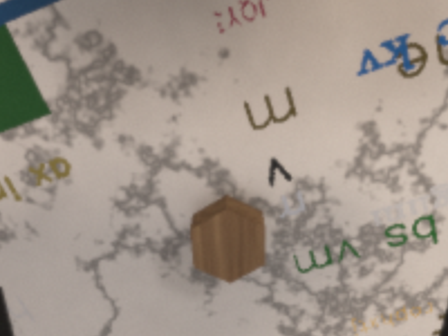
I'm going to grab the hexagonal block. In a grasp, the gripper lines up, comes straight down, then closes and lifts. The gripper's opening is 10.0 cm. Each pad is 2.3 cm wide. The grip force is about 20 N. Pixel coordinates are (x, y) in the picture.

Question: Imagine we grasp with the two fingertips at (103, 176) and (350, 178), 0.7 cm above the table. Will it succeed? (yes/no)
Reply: no
